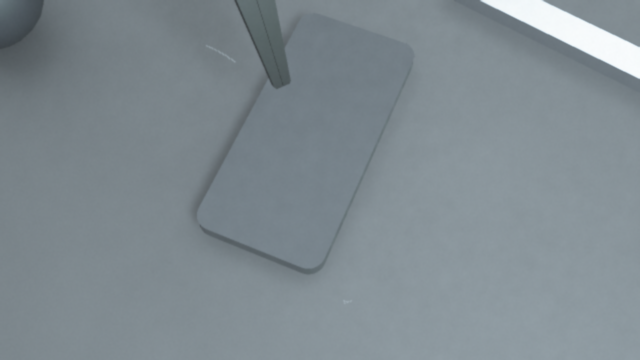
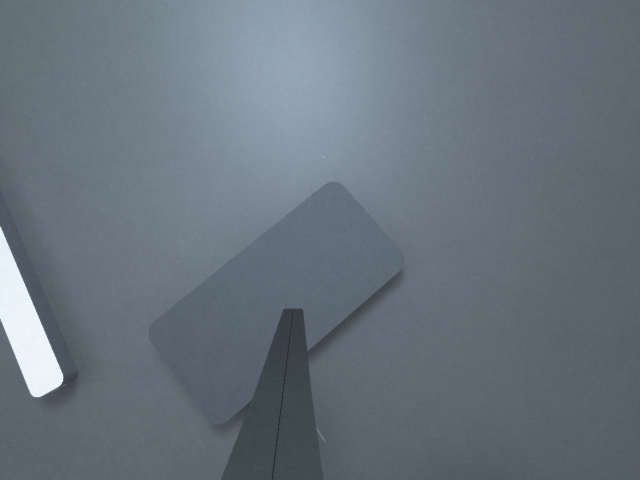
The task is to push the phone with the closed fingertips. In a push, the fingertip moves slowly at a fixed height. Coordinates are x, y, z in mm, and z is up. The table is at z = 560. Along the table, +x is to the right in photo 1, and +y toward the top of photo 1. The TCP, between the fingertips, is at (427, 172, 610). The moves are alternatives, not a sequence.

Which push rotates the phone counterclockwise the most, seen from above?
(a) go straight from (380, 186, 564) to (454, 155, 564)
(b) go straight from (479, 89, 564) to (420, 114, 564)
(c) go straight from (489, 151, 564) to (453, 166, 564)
(a)
